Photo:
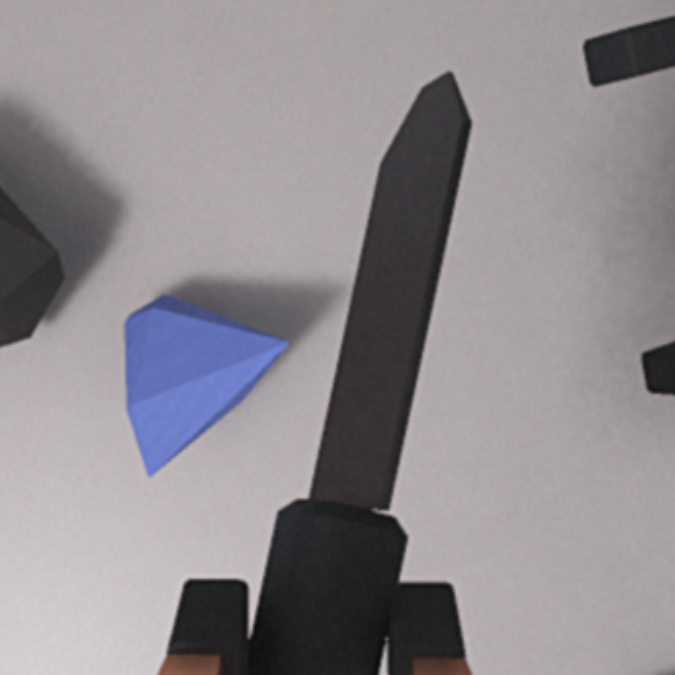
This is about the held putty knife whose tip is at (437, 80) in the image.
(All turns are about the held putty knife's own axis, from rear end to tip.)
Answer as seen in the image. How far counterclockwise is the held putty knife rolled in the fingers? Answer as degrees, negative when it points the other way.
-21.1
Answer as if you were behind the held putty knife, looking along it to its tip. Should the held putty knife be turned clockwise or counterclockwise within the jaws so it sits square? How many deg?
counterclockwise, 21.1 degrees
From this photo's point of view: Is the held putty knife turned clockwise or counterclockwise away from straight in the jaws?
clockwise
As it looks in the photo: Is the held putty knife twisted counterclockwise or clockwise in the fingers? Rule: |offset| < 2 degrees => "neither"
clockwise
